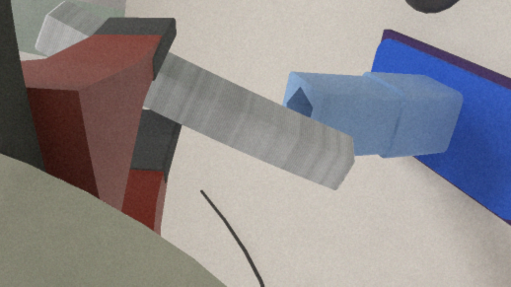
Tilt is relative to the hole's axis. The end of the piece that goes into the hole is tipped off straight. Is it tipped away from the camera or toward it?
toward
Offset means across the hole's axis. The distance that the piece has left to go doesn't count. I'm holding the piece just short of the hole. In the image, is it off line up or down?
down
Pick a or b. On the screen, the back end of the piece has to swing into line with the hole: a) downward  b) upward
a
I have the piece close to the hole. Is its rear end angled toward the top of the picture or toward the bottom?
Top
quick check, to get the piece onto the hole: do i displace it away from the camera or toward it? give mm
away from the camera, 40.5 mm
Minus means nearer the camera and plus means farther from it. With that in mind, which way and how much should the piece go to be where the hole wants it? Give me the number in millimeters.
+40.5 mm
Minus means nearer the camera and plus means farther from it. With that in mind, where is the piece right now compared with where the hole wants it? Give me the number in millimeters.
-40.5 mm
